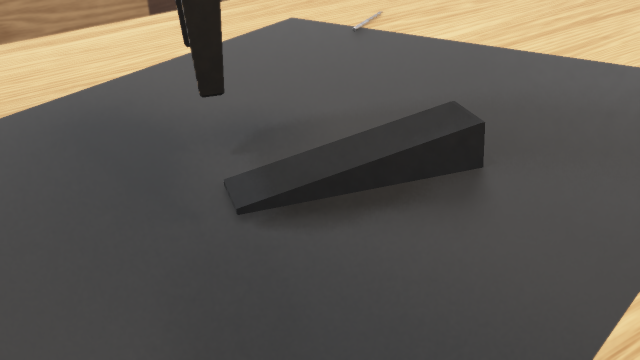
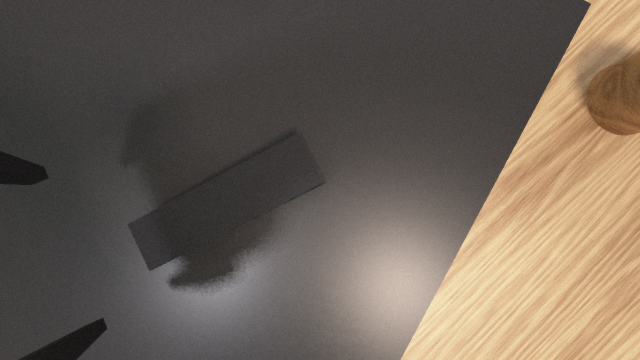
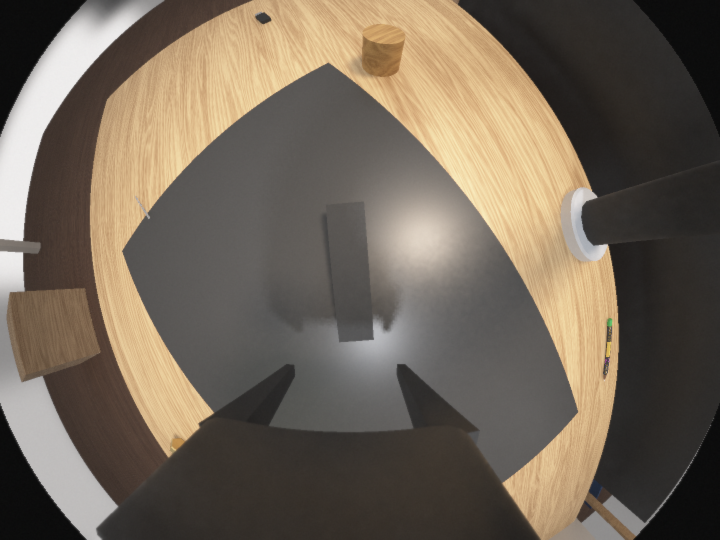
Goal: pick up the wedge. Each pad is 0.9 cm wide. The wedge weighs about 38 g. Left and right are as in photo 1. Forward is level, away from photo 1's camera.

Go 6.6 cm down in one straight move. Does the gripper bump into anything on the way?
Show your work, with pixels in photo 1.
Path of the gripper's tip: [202, 67] to [221, 211]
Height above the table: 5.8 cm to -0.8 cm
After 5.8 cm, a finger hits the table at [237, 230].
Answer: Yes
